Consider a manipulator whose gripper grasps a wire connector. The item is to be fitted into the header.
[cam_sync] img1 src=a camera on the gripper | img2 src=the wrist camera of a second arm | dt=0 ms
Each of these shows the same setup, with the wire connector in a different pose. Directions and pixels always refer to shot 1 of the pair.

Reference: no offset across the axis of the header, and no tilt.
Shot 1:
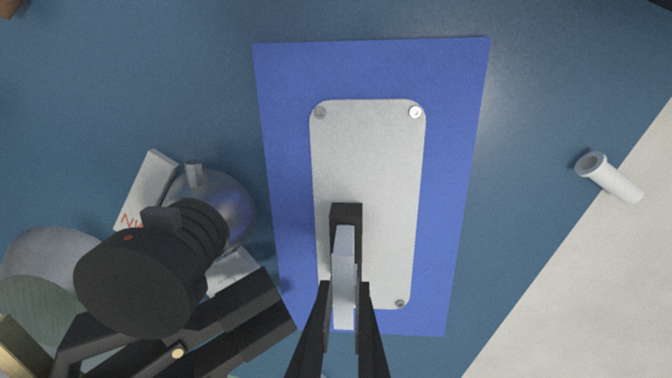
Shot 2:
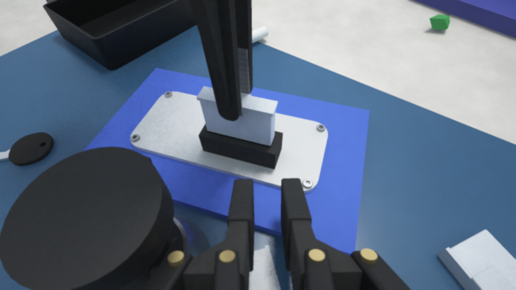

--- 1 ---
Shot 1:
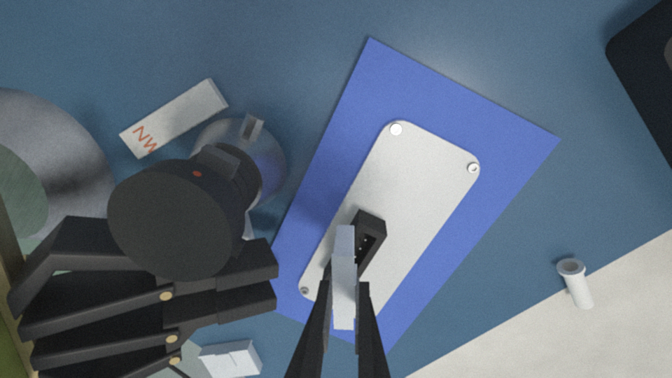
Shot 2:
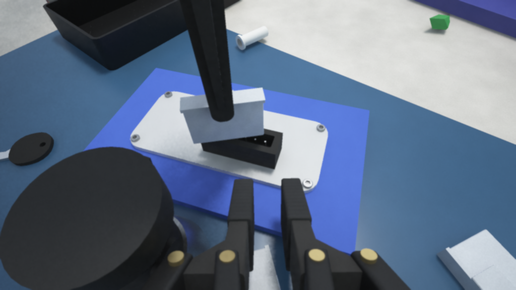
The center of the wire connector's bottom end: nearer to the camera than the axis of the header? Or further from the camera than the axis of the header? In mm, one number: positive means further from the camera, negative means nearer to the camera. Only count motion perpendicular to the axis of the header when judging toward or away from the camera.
-7
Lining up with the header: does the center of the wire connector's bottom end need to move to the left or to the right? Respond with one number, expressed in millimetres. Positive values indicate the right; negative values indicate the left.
3
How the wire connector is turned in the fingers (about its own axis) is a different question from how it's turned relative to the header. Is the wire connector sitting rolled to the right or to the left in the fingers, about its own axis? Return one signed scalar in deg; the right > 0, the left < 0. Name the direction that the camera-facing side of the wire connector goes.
0.0
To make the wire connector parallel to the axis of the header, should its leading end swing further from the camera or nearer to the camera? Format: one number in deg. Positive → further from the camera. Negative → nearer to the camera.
0.0
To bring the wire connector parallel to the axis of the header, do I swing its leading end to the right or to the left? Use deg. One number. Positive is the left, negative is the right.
0.0
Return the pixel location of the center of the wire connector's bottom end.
(346, 258)
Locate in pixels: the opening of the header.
(352, 262)
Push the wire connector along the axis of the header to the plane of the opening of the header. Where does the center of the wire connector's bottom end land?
(346, 251)

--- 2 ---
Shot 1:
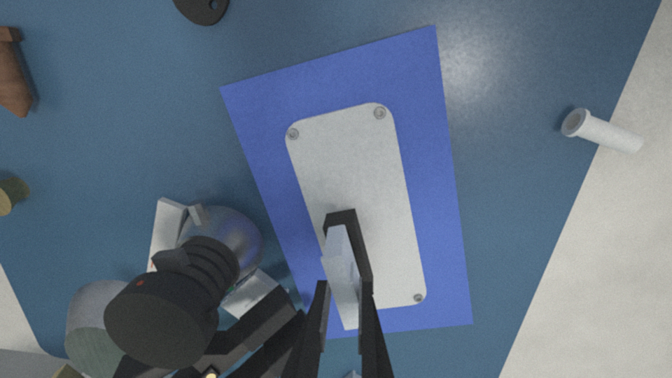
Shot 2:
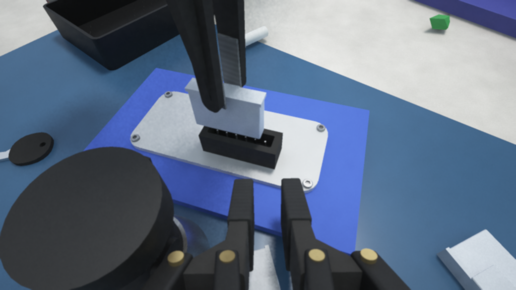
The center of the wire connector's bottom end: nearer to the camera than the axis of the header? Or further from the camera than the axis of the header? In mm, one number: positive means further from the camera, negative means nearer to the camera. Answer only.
-6
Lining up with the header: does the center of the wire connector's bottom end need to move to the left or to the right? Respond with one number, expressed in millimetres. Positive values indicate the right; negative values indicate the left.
2
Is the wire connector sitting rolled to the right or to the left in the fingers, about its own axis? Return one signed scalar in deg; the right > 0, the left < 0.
-13.8
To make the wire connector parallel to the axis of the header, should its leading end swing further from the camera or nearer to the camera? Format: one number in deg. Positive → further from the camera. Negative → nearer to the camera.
-0.3
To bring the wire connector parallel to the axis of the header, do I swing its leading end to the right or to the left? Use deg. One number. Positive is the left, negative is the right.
-1.7
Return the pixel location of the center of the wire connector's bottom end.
(346, 257)
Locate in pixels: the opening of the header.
(349, 262)
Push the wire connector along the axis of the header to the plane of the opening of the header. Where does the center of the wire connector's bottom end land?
(346, 252)

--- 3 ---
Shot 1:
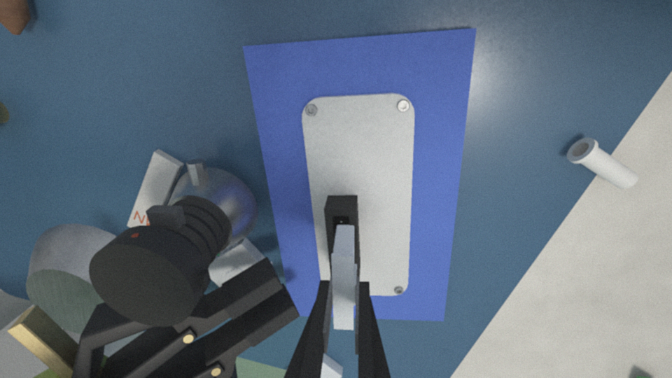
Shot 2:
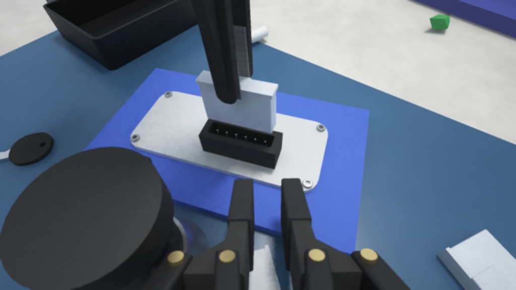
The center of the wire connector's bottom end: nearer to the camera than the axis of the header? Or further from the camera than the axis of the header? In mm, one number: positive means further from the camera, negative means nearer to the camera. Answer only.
0
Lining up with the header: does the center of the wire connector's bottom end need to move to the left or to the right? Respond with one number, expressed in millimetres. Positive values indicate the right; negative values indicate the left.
-2
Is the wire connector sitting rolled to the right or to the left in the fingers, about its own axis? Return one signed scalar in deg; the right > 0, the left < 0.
0.0
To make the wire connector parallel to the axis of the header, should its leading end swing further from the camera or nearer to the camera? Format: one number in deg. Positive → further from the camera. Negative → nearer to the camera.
-2.7
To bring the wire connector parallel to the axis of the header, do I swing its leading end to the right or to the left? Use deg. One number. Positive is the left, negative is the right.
-1.4
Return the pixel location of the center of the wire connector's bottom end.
(346, 258)
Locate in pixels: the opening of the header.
(342, 247)
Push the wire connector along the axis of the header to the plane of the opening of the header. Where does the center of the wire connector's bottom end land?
(347, 247)

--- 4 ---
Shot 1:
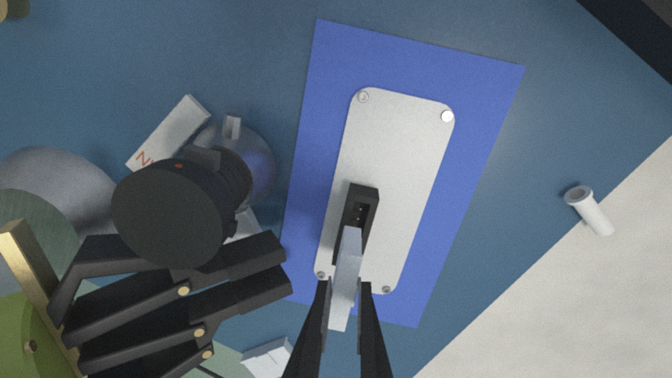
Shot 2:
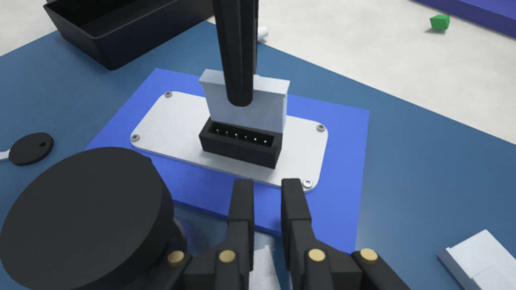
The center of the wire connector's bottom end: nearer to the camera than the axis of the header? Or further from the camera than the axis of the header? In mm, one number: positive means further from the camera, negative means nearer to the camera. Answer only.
6
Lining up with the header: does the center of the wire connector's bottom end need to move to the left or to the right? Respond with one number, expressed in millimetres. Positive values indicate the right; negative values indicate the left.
4
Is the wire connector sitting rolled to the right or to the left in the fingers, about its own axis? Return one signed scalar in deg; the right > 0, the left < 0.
11.3
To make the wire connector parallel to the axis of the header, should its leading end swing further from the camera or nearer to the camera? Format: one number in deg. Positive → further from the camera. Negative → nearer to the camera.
-1.8
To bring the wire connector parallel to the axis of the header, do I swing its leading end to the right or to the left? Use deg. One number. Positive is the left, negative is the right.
-0.2
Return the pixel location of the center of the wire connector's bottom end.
(345, 259)
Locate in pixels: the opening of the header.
(354, 234)
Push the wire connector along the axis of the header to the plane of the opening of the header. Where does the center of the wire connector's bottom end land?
(346, 242)
